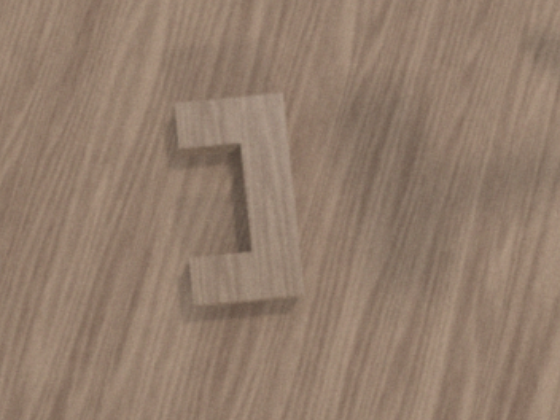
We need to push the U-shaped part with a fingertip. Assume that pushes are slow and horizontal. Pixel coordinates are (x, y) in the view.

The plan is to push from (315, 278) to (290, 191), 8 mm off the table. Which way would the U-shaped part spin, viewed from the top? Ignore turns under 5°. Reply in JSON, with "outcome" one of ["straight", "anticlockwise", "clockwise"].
{"outcome": "straight"}
